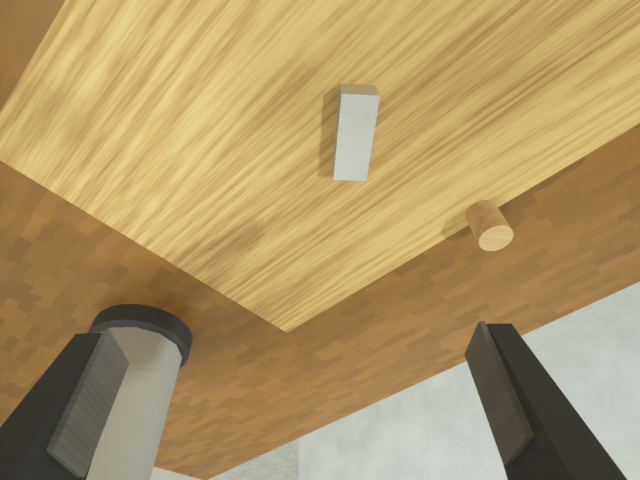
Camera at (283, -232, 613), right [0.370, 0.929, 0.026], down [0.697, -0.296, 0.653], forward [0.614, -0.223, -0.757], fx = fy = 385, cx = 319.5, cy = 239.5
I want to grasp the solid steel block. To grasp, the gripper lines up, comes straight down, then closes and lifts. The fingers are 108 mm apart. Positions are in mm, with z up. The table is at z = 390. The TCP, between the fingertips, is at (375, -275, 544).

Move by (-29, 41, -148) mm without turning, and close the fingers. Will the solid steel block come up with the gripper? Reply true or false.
false

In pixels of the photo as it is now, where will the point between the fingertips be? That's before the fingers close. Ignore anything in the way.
(351, 56)

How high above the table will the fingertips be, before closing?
6 mm

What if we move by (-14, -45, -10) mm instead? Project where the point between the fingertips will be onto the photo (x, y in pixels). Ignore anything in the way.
(157, 326)

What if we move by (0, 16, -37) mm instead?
(338, 246)

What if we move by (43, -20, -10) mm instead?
(295, 389)

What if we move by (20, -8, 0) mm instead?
(299, 379)
